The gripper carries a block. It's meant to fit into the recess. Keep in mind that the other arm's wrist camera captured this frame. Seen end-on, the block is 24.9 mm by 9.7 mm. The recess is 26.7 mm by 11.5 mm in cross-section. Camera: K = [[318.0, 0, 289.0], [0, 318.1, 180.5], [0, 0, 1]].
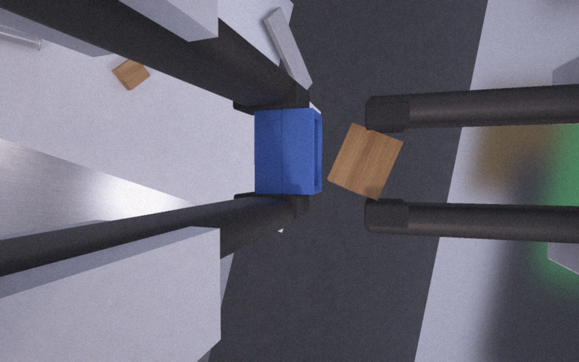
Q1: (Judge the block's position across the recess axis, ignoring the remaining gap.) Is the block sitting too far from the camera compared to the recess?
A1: Yes

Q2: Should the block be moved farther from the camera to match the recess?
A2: No

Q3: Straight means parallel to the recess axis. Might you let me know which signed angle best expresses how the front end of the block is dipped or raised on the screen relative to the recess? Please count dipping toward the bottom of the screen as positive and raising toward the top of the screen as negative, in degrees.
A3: -23°

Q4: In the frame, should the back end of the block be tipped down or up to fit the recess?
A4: up

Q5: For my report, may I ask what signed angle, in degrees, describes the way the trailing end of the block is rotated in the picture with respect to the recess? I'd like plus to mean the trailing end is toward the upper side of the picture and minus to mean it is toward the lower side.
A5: -23°
